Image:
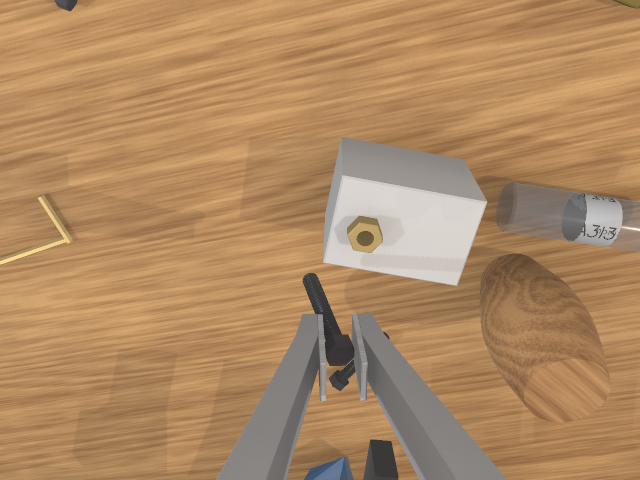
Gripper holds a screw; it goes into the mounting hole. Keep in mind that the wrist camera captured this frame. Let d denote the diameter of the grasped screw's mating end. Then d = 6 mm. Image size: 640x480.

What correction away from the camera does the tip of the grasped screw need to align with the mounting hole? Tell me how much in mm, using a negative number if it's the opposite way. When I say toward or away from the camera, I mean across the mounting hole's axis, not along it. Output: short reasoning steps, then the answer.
Tip at x=309, y=278, mounting hole at x=365, y=238
Gap along the axis ≈ 8.4 mm
Pushed straight in, it lands at x=310, y=267
Its miss has a component of 28.4 px away from the camera
Scale that way ≈ 2.28 px/mm
Offset = 28.4 / 2.28 = 12.5 mm
So: -12.5

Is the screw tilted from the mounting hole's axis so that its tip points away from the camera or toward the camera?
toward
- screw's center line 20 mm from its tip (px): x=323, y=312
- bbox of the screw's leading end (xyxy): [302, 272, 317, 284]
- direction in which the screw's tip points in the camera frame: [-0.25, -0.53, 0.81]
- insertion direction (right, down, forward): [0.03, -0.48, 0.88]
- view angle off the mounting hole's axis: 28 deg
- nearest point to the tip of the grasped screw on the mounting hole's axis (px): x=366, y=249
